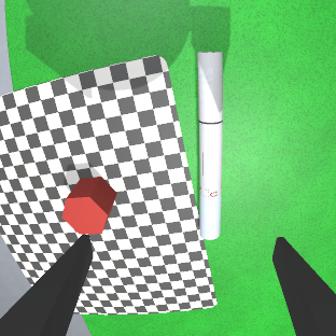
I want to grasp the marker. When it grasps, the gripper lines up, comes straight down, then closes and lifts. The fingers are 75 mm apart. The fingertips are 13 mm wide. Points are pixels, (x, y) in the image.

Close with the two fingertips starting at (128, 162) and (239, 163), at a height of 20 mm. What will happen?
The fingers miss it, and close on air.
